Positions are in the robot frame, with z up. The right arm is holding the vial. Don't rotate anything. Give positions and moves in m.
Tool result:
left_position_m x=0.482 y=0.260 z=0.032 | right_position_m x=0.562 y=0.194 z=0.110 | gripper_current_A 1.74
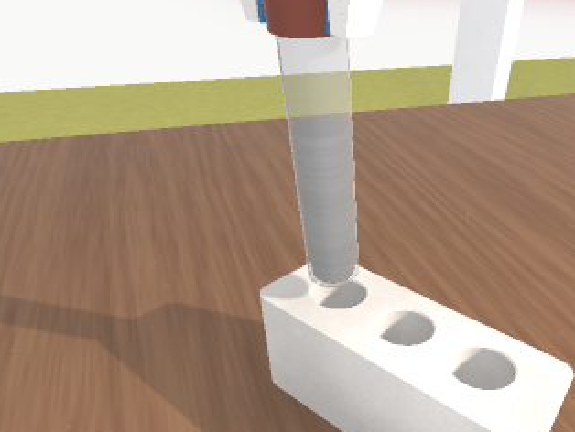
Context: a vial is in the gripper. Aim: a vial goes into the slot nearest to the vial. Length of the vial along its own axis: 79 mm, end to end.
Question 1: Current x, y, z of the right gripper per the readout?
x=0.562 y=0.194 z=0.110
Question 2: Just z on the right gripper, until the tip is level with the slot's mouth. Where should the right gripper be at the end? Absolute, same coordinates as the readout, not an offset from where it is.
x=0.562 y=0.194 z=0.102
